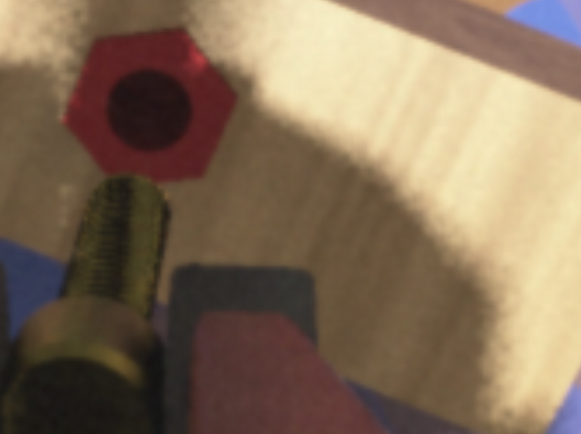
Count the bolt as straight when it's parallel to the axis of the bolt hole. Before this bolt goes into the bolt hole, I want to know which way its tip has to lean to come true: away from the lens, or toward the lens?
Away from the lens
